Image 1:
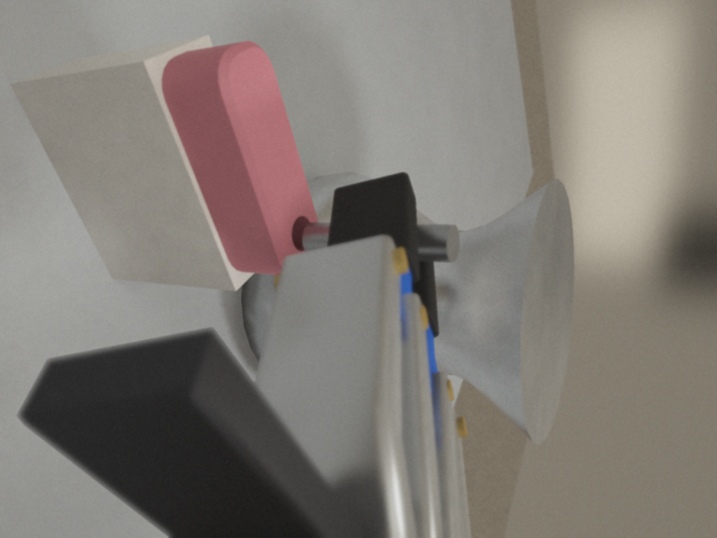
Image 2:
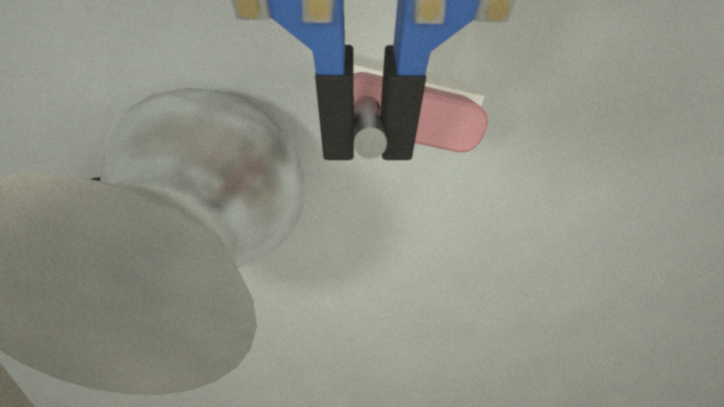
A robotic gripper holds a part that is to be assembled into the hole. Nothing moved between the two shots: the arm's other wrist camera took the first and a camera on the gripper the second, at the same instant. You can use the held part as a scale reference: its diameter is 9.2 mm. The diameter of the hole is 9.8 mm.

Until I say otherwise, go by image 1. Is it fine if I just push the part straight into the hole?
Not yet. Move the part 1.4 mm up in the image. Then guide it straight in.
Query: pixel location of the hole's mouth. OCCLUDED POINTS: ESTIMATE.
(302, 233)
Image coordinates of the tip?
(312, 239)
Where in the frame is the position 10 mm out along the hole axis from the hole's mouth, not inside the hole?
(332, 234)
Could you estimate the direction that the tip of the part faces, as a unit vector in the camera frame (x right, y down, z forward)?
[-0.87, -0.05, 0.48]
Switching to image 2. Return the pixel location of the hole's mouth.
(367, 108)
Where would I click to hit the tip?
(365, 108)
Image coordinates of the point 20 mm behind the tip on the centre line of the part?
(367, 122)
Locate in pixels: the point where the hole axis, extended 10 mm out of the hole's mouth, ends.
(368, 115)
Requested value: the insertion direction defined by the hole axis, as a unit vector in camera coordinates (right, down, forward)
[-0.02, -0.48, 0.88]
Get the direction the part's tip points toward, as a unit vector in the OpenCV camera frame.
[-0.02, -0.48, 0.87]
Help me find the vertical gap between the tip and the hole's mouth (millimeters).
3.3
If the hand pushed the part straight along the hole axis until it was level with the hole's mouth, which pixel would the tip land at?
(365, 106)
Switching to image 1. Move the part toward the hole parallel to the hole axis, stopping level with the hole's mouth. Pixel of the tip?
(302, 238)
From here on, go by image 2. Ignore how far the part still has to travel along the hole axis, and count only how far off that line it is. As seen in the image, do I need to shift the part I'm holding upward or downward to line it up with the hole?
downward
